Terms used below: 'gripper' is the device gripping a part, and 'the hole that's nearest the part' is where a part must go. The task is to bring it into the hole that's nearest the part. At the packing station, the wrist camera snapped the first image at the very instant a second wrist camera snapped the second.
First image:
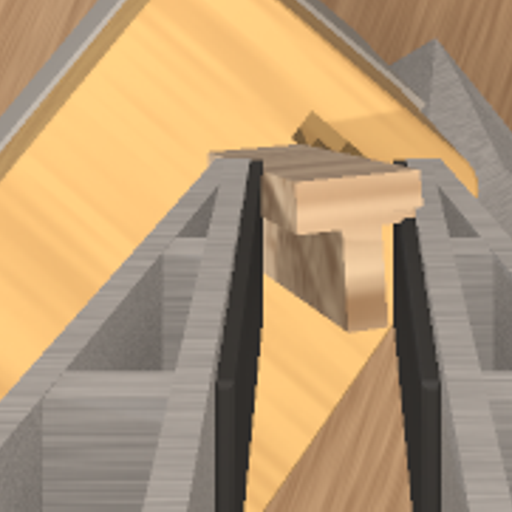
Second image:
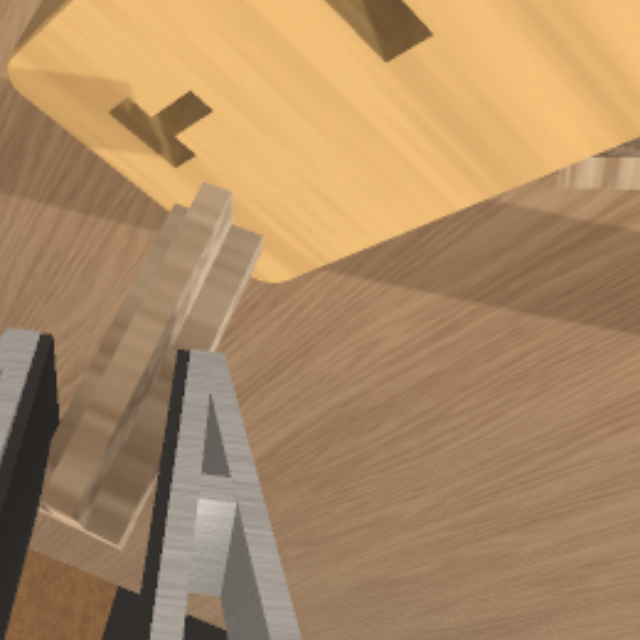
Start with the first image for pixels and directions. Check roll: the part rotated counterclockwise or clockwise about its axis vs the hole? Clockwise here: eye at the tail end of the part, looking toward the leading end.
counterclockwise
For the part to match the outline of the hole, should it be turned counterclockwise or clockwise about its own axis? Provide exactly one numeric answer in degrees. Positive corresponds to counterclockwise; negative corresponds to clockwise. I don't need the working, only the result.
-40
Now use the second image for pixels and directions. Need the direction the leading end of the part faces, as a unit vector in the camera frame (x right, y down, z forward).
[0.42, -0.83, 0.37]
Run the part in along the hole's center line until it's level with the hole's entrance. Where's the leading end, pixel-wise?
(240, 143)
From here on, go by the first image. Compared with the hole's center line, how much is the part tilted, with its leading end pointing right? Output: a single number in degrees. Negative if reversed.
-13
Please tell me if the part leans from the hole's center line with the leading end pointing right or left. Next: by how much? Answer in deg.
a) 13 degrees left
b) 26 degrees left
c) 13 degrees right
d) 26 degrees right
a
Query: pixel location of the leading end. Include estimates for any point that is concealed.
(255, 201)
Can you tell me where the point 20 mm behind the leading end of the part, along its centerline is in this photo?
(296, 220)
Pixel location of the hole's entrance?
(317, 177)
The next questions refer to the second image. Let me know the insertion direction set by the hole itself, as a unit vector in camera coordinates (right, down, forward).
[0.27, -0.78, 0.57]
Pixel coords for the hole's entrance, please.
(171, 121)
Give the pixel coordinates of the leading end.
(218, 211)
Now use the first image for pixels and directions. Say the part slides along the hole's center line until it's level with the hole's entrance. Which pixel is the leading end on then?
(249, 170)
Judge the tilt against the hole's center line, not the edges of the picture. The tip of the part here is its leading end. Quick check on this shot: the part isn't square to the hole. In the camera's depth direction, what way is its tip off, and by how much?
Away from the camera, 8°
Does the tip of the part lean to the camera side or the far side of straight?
It leans to the far side, by 8°.
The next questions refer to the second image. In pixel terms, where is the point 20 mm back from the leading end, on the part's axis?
(153, 342)
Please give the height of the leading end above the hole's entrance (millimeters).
12.9
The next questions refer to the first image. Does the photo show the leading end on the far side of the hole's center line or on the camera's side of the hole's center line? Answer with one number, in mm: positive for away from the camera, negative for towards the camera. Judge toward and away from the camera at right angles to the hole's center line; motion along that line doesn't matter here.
-4.7
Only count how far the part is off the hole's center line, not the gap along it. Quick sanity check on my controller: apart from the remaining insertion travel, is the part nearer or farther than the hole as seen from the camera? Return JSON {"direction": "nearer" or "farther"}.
{"direction": "nearer"}
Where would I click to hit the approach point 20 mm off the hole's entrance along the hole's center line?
(339, 228)
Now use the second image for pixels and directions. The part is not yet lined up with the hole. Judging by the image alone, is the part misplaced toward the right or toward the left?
Toward the right
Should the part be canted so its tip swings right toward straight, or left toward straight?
Left
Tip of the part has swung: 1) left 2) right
2
